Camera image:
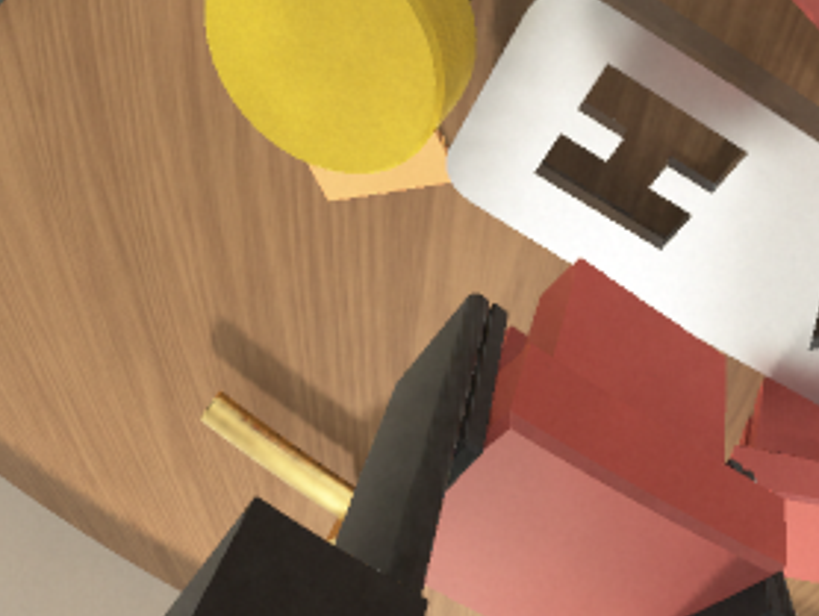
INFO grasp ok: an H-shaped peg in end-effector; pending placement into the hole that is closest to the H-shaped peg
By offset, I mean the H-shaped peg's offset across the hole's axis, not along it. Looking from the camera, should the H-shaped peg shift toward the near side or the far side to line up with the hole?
Near side
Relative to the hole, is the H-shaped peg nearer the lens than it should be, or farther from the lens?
Farther
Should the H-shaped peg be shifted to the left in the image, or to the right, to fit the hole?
It should be shifted to the left.
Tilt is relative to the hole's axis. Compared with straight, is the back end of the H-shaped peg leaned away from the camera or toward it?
Toward the camera
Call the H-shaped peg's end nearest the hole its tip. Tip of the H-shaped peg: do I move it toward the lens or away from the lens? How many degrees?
Toward the lens, 6.8°
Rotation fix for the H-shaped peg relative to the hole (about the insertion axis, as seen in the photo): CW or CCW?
CCW
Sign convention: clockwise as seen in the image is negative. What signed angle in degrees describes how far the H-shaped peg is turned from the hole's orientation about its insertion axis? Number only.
-6.9
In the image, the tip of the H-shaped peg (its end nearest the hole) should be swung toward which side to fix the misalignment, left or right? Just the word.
right
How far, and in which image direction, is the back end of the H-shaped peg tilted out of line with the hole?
4.5° to the right
